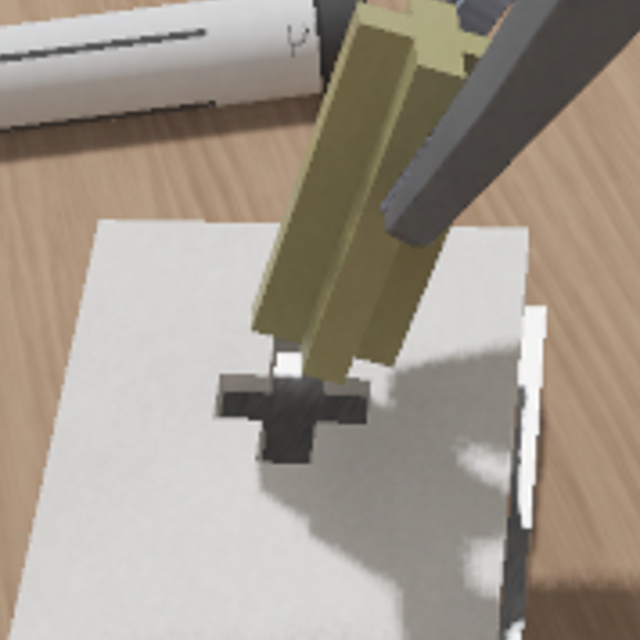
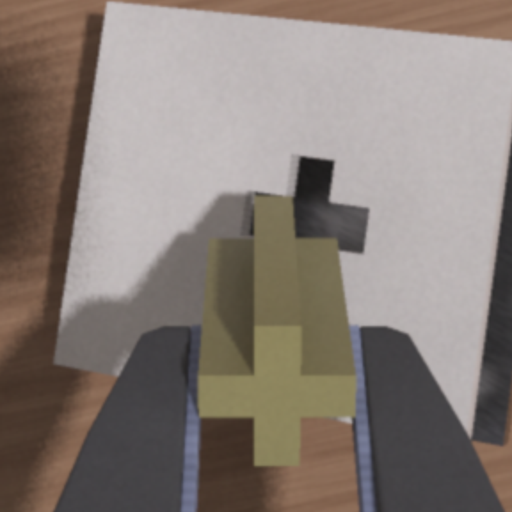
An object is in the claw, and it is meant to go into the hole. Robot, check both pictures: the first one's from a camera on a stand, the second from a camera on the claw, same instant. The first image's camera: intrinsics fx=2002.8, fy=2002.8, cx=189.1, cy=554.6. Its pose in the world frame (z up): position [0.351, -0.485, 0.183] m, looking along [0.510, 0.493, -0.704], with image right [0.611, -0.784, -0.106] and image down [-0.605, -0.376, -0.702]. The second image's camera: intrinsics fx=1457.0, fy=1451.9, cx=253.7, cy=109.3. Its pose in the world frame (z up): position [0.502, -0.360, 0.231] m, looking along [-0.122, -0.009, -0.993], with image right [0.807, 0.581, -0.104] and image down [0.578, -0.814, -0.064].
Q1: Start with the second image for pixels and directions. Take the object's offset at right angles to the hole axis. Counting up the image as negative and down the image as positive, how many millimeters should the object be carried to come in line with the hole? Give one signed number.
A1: -4.7 mm

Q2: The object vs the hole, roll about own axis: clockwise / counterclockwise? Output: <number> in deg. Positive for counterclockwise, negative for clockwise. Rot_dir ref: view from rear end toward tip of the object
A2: 4.4

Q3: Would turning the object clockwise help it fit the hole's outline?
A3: Yes.

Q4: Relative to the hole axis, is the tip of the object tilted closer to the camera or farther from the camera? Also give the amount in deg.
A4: farther, 21.0 degrees

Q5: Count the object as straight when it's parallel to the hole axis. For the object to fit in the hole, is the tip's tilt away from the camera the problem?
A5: Yes

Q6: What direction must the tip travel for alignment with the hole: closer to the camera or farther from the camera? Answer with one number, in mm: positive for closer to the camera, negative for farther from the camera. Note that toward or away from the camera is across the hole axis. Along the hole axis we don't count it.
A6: 0.2

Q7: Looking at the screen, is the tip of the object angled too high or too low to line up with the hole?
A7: Too high

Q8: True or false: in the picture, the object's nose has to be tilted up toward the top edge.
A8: False
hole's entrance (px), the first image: (291,398)
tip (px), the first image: (322,337)
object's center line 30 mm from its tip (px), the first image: (410,105)
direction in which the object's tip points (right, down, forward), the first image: [-0.26, 0.74, 0.62]
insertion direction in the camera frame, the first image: [0.15, 0.50, 0.85]
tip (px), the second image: (272,255)
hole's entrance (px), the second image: (304,221)
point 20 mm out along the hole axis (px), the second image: (255,218)
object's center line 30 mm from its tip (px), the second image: (276,360)
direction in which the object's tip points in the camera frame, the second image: [0.00, -0.30, 0.95]
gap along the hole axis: 12.0 mm
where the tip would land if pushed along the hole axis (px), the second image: (301,255)
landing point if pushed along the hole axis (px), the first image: (331,398)

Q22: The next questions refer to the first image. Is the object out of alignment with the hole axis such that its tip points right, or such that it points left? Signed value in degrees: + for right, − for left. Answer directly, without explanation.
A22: -25.2
